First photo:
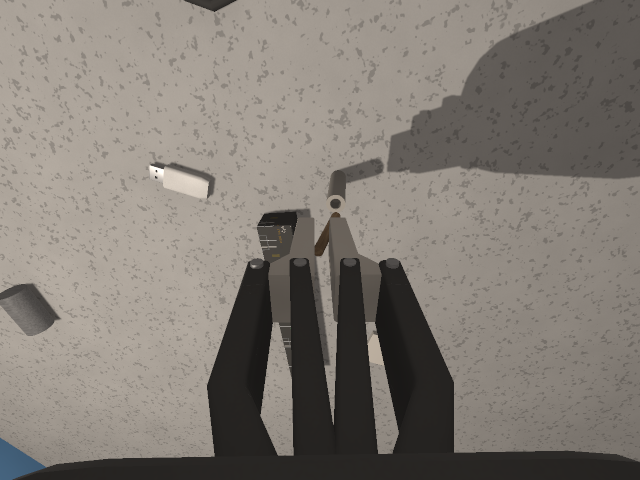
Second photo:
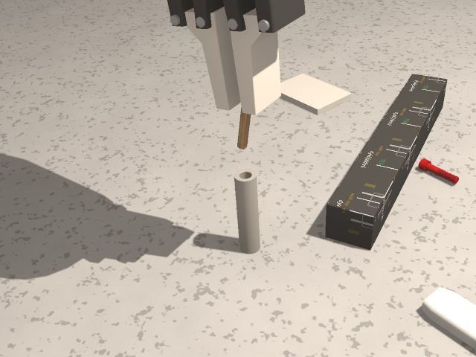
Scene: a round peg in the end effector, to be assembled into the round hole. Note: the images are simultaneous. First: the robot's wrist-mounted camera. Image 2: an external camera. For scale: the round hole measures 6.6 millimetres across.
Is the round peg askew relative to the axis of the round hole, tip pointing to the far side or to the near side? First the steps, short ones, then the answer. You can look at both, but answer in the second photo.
Tip at (242, 146)
10 mm back along its center line: (243, 130)
If it were straight, that would be at (240, 129)
The difference has a component of 1.0 px to the near side
At about 1.0 px/mm, that's 1.0 / 1.0 = 1.0 mm
Its back end leans asin(1.0 / 10) = 6° that way, so its tip points to the far side
Final answer: Far side

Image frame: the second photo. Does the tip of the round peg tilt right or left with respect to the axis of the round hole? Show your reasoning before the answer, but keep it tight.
Tip at (242, 146)
10 mm back along its center line: (243, 130)
If it were straight, that would be at (240, 129)
The difference has a component of 2.9 px right
At about 2.01 px/mm, that's 2.9 / 2.01 = 1.4 mm
Its back end leans asin(1.4 / 10) = 8° that way, so its tip points left
Final answer: Left
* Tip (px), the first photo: (336, 216)
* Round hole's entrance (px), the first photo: (335, 203)
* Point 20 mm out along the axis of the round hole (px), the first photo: (334, 218)
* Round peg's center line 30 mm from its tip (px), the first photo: (322, 241)
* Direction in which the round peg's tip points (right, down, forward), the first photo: [0.26, -0.48, 0.84]
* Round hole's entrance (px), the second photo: (245, 174)
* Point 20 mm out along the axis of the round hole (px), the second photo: (243, 142)
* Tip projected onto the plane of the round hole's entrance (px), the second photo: (243, 174)
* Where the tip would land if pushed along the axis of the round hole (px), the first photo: (337, 204)
